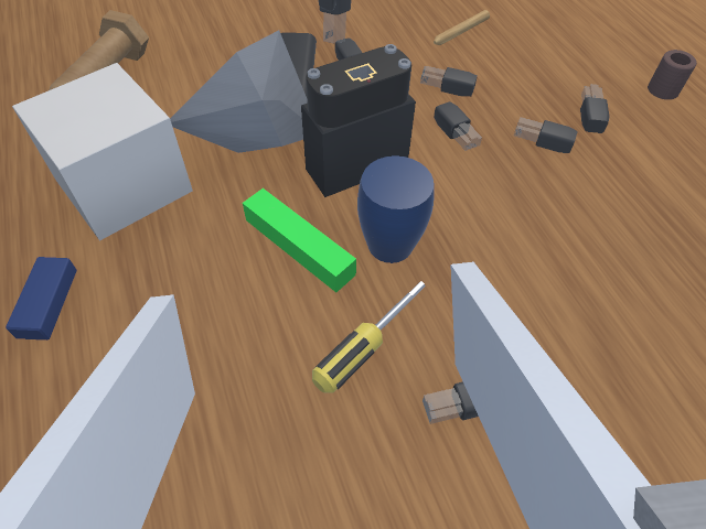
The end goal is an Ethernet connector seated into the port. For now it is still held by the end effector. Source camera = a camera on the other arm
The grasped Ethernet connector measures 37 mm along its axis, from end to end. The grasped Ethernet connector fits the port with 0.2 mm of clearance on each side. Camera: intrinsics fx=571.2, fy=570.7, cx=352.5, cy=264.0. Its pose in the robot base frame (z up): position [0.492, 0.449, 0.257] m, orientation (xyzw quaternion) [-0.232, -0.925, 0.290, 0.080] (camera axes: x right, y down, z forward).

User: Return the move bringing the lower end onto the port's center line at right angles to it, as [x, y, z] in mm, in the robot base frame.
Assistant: [-0.8, 28.6, 0.0]
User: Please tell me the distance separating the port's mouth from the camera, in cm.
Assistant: 31.2 cm
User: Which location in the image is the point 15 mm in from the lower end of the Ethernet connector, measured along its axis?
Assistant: (335, 10)
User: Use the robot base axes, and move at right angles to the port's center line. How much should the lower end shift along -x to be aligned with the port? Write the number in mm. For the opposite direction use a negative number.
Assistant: 1
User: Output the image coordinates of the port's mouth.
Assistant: (360, 72)
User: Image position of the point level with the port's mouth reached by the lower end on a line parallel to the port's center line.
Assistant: (334, 43)
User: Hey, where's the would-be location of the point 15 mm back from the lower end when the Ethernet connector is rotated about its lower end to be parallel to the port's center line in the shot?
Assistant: (333, 14)
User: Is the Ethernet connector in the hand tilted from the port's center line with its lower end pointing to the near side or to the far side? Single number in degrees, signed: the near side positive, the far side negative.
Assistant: 17
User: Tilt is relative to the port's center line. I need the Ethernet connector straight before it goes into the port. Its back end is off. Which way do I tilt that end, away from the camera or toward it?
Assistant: Toward the camera.
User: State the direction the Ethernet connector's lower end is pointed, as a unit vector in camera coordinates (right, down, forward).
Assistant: [-0.06, 0.78, 0.62]
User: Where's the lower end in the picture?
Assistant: (334, 39)
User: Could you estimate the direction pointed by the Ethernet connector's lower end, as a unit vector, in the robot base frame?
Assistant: [0.17, 0.23, -0.96]
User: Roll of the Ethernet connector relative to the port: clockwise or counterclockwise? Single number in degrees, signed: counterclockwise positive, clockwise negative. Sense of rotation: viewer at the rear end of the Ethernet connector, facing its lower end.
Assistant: 30
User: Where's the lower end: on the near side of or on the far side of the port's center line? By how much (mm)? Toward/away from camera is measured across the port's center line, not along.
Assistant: far side, 25 mm
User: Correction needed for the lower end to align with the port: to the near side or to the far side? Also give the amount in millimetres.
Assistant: near side, 25 mm
